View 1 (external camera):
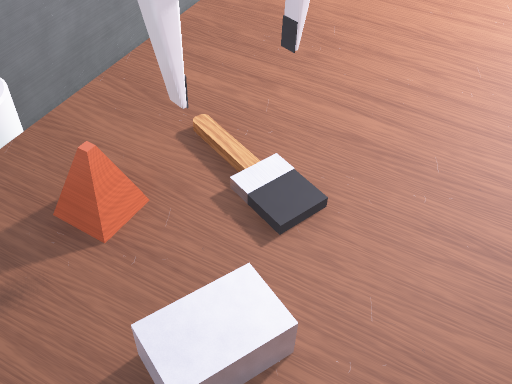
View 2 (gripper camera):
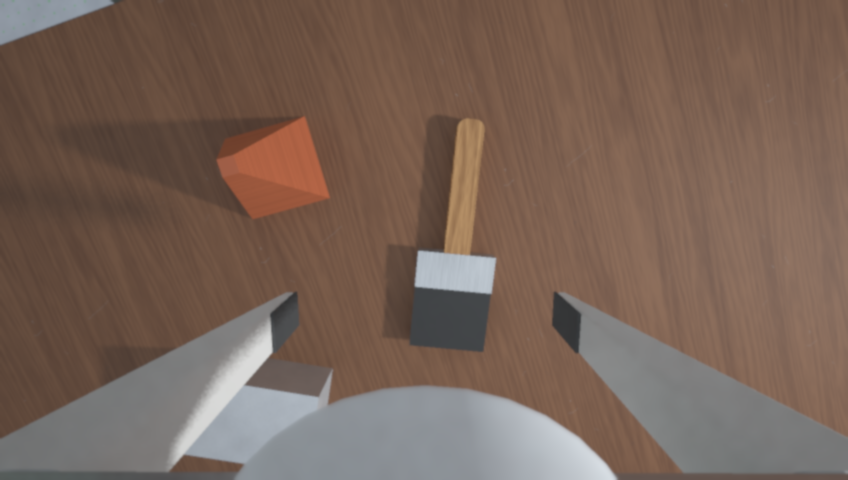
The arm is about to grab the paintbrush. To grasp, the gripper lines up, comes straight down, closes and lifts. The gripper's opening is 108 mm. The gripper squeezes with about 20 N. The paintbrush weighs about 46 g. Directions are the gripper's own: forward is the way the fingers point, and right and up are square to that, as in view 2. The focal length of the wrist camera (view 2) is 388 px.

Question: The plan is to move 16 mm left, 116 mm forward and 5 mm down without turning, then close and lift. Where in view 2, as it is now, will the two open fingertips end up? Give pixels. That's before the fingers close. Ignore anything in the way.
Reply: (329, 260) and (478, 260)

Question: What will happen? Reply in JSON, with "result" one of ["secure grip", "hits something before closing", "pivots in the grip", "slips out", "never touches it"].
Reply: {"result": "hits something before closing"}

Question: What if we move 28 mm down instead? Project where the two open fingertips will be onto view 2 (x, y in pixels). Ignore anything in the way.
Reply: (301, 368) and (549, 369)

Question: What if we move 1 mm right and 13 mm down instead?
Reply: (301, 338) and (552, 338)

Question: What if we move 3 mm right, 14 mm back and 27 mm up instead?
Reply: (289, 252) and (575, 252)

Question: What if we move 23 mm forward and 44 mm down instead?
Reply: (317, 377) and (533, 377)
